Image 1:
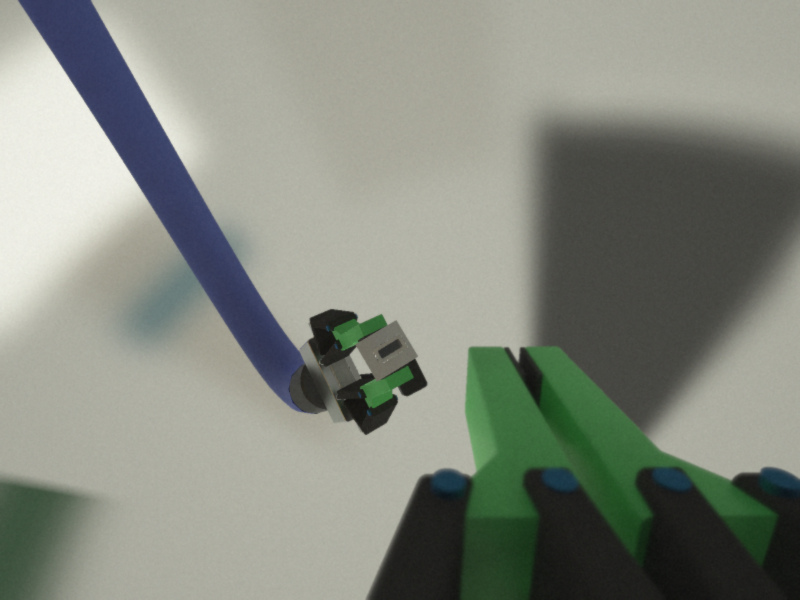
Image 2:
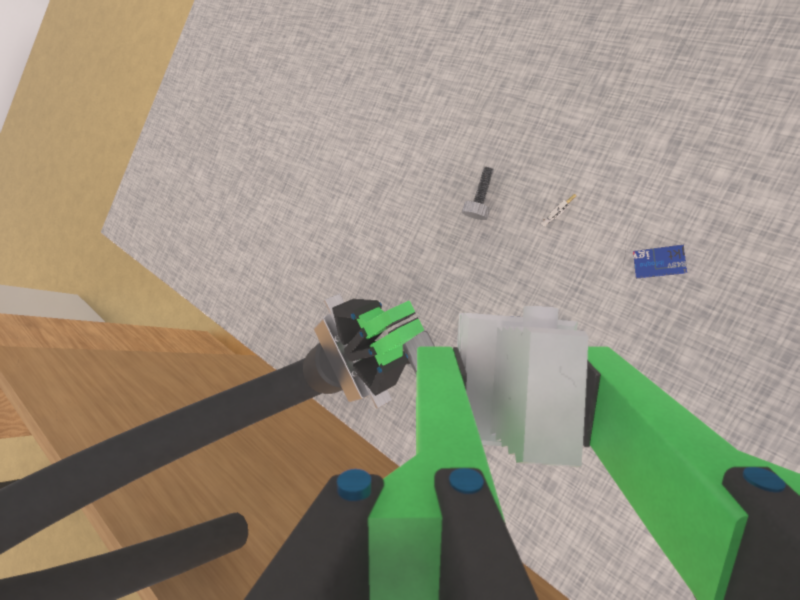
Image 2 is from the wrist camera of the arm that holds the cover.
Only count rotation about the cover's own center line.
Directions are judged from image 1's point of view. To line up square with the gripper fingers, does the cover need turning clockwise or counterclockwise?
clockwise
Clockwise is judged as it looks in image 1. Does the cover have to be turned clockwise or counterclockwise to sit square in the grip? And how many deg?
4 degrees clockwise
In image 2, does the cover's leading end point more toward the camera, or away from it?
away
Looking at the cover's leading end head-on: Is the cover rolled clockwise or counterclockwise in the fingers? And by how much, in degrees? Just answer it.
4 degrees counterclockwise
